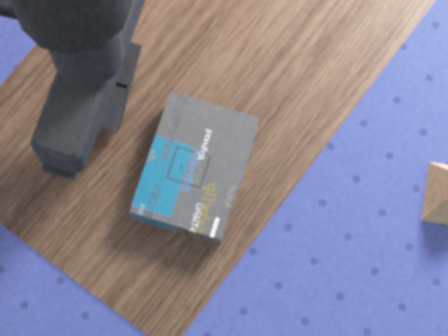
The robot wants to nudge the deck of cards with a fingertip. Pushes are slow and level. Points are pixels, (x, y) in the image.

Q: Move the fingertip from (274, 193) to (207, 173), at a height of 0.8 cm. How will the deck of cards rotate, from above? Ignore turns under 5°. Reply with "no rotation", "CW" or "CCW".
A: no rotation
